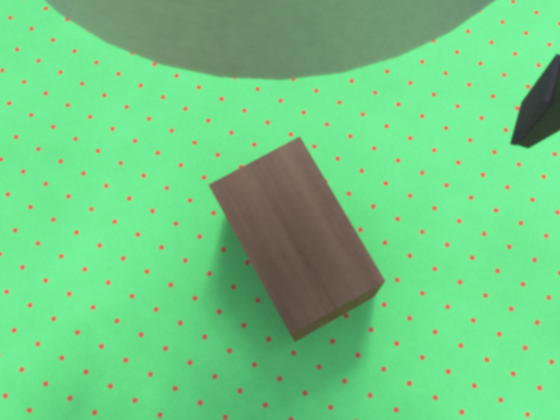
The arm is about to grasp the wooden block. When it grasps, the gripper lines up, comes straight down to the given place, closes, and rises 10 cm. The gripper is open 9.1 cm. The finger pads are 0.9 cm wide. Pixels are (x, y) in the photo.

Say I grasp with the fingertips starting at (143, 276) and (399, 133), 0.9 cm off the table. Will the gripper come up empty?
No
